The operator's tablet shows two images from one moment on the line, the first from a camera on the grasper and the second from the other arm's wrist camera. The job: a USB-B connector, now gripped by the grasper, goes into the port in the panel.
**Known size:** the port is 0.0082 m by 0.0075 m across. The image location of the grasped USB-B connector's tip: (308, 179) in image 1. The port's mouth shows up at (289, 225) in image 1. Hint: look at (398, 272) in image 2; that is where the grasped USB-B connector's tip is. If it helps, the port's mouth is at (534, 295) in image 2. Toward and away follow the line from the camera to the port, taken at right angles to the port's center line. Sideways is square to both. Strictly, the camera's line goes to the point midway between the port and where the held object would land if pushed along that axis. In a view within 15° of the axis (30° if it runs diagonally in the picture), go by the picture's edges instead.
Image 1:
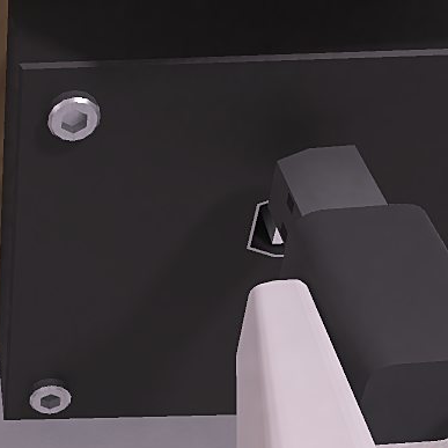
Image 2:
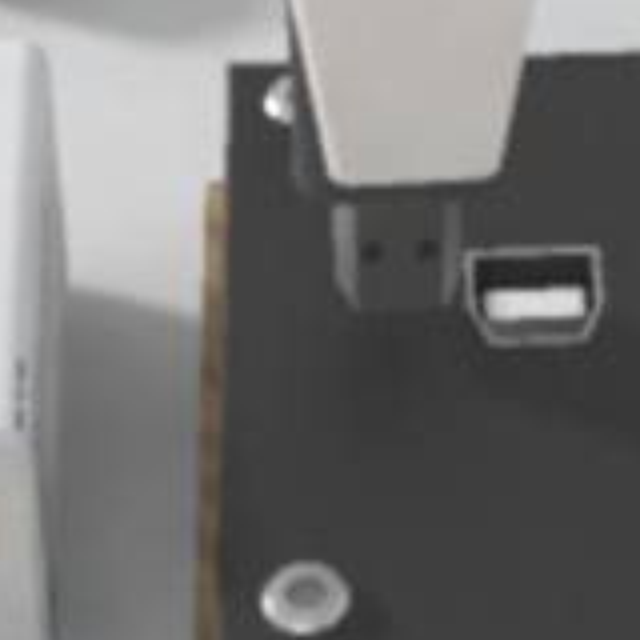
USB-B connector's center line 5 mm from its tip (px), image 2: (396, 217)
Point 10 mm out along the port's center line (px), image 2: (537, 192)
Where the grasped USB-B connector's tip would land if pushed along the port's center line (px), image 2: (398, 312)
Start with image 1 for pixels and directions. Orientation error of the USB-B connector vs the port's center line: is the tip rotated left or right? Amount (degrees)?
Left, 2 deg
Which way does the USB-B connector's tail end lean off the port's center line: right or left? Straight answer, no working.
Right
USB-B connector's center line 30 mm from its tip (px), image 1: (416, 401)
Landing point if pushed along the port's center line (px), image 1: (298, 156)
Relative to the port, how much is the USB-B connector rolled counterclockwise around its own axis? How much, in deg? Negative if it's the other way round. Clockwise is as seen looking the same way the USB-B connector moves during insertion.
2
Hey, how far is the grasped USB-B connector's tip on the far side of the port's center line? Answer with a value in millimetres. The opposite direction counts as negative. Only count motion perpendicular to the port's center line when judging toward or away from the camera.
-8.5
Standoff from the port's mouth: 3.9 mm
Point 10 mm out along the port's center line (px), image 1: (313, 287)
